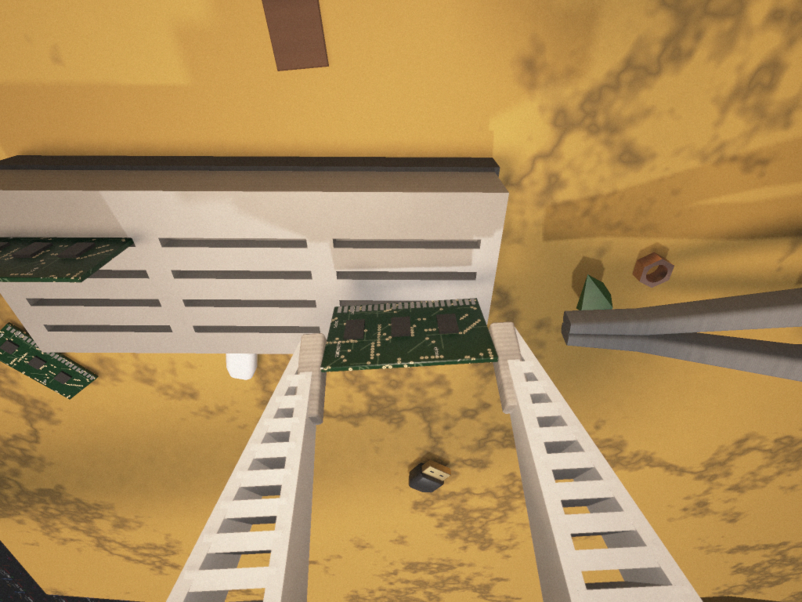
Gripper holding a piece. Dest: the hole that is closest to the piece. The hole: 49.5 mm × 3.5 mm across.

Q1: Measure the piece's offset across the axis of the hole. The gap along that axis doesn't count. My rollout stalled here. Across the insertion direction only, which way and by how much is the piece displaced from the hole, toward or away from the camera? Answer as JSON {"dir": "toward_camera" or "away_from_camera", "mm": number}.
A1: {"dir": "away_from_camera", "mm": 4.2}
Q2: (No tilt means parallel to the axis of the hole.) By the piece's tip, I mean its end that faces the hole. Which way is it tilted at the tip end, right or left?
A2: left
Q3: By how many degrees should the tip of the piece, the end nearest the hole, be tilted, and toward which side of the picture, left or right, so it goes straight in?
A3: 2° to the right
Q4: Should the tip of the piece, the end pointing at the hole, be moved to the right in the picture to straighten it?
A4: Yes
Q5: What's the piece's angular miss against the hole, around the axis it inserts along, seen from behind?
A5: 3 degrees counterclockwise
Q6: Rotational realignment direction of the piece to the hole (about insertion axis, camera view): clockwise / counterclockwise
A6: clockwise
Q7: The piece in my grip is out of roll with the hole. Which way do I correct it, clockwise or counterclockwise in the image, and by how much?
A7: Clockwise, by 3°.
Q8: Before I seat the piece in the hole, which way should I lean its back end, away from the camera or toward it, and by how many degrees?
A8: Away from the camera, by 2 degrees.
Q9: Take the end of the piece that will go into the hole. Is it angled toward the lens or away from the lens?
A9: Away from the lens
